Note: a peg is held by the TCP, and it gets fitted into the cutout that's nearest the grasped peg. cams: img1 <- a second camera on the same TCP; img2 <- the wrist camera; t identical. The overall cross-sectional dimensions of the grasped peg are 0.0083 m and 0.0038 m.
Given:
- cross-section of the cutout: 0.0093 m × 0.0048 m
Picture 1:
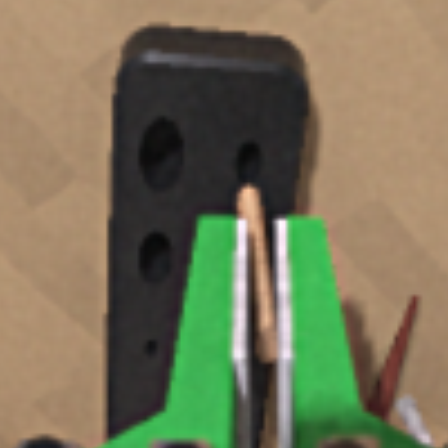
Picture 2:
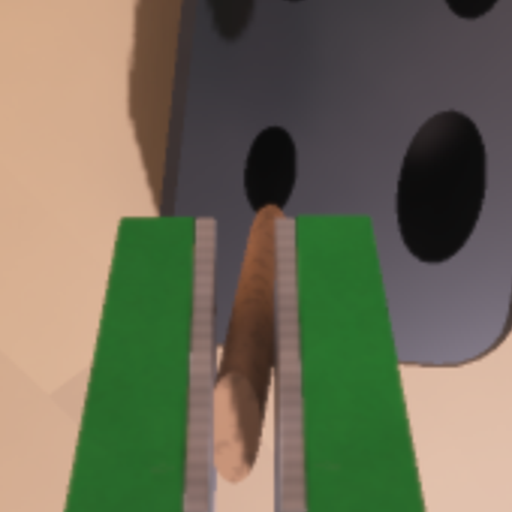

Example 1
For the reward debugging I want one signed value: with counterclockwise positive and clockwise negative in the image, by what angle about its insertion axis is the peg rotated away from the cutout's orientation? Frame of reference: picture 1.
6°
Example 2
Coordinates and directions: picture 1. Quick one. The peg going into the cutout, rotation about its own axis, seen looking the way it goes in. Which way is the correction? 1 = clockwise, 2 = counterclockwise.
1
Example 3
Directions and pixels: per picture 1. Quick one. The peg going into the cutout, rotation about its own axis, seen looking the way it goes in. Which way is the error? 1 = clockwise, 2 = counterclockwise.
2
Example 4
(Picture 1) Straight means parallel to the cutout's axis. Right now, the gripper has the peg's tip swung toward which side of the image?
Left
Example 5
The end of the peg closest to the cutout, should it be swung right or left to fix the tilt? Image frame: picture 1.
It should be swung right.
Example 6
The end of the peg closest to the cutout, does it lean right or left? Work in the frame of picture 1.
It leans left.
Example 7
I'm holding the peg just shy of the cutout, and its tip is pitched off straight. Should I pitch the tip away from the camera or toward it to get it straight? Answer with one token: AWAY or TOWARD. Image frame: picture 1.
AWAY
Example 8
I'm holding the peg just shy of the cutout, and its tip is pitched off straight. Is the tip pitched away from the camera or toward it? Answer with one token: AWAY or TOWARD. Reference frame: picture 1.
TOWARD
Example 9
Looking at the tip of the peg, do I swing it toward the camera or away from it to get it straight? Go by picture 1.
Away
